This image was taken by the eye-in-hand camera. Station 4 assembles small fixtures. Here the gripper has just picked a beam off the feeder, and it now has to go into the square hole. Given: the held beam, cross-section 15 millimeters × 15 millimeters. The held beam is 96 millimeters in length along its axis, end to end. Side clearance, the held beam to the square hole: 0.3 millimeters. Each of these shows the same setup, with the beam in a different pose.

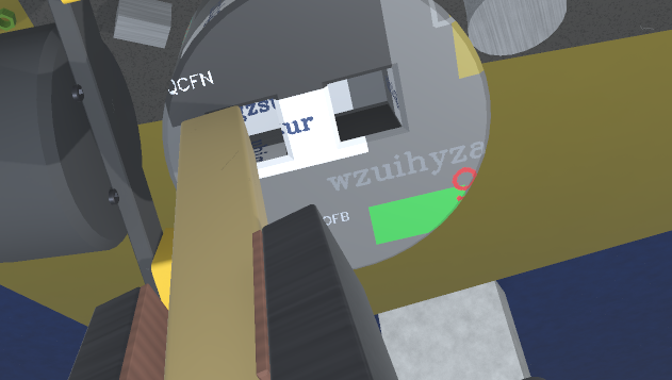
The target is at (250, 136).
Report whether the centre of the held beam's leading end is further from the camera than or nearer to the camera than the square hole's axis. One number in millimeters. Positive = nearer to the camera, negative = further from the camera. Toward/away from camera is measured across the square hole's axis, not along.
-1
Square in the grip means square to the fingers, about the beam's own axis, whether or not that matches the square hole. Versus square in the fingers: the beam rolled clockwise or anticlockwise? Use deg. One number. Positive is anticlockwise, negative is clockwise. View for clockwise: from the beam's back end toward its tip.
-13
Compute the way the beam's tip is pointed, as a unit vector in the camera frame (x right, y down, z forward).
[-0.06, -0.42, 0.90]

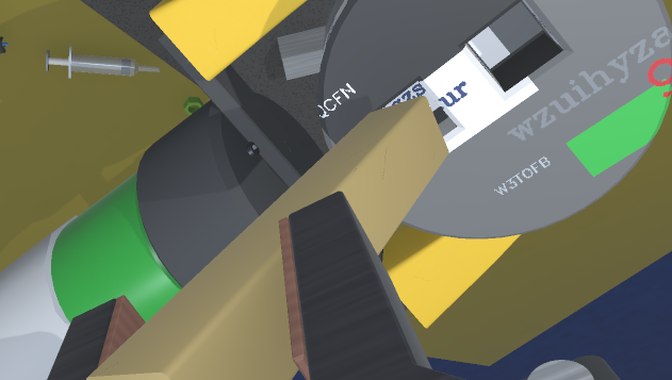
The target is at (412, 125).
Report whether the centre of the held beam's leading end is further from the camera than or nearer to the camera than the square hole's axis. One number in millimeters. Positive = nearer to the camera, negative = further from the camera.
3
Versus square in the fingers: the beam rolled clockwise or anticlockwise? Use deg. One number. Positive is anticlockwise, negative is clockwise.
-3
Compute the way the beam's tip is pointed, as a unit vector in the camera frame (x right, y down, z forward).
[0.51, -0.40, 0.76]

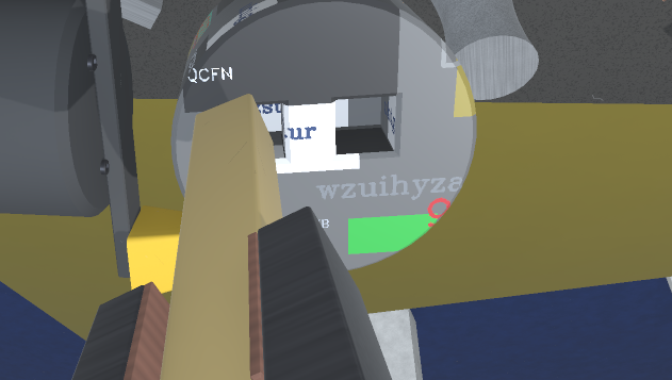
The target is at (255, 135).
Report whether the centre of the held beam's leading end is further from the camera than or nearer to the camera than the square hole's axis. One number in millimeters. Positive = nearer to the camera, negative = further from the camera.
6
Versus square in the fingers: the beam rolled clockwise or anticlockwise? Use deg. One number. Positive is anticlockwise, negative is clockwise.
-6
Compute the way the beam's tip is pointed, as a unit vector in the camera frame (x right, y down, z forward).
[-0.01, -0.45, 0.89]

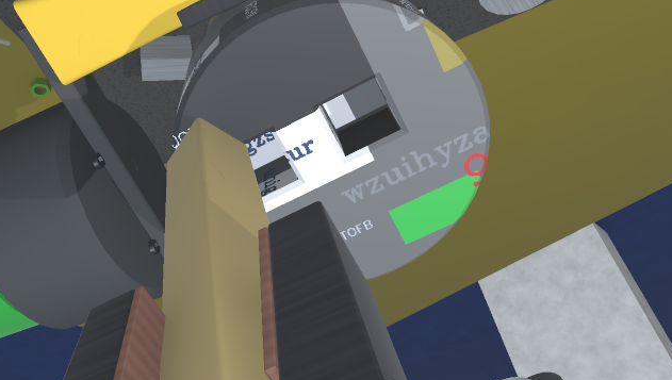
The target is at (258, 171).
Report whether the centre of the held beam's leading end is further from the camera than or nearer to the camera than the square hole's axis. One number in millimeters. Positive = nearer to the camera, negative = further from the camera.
6
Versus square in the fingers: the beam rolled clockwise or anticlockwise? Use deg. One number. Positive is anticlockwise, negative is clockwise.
27
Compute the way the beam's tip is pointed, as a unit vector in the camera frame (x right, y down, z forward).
[-0.09, -0.37, 0.92]

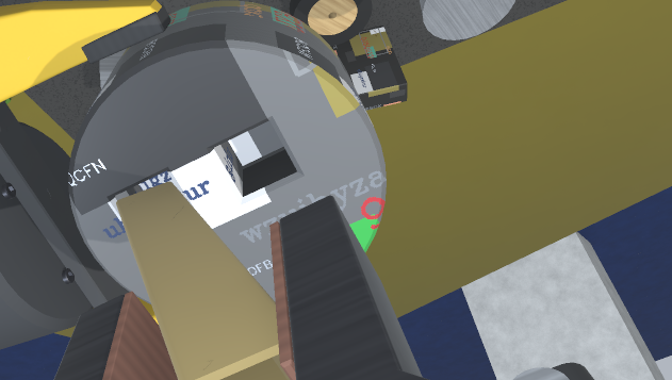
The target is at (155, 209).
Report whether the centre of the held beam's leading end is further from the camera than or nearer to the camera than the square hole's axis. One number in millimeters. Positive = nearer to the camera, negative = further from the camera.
0
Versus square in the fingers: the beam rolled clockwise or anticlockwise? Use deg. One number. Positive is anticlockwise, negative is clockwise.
-12
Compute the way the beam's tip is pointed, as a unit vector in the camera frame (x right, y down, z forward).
[-0.26, -0.16, 0.95]

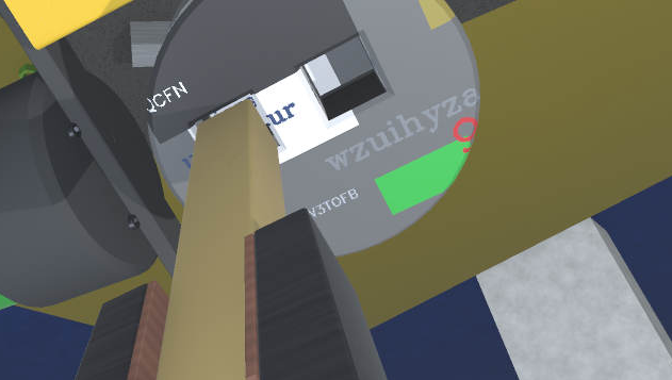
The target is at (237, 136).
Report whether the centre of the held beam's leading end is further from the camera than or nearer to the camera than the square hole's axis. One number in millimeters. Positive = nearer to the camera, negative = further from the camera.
0
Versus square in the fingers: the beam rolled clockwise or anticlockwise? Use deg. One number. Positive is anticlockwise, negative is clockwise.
0
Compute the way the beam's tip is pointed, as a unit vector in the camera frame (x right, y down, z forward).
[0.00, -0.43, 0.90]

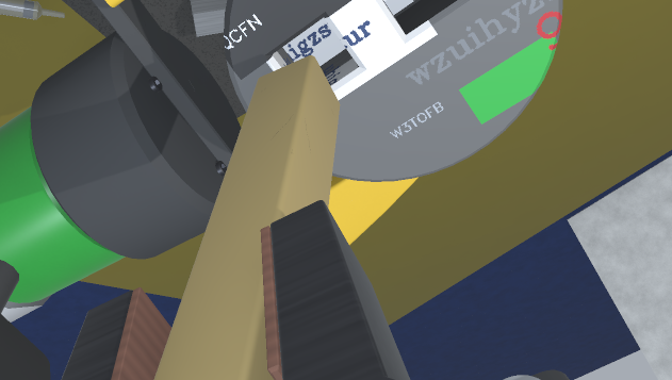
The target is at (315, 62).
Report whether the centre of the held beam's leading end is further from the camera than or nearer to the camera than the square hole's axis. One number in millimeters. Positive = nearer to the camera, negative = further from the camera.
-3
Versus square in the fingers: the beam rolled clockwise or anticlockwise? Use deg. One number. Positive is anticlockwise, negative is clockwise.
0
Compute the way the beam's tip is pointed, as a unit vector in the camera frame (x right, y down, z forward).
[0.18, -0.56, 0.81]

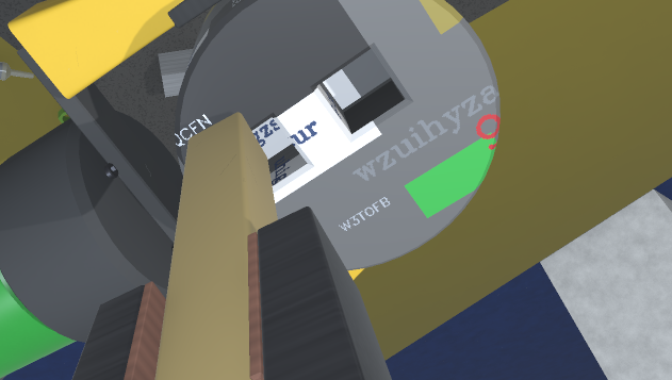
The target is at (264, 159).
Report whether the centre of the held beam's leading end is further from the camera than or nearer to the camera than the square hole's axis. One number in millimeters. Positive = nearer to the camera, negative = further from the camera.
4
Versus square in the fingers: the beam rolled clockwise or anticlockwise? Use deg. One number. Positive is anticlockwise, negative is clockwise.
0
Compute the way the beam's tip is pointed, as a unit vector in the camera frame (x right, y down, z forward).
[-0.03, -0.39, 0.92]
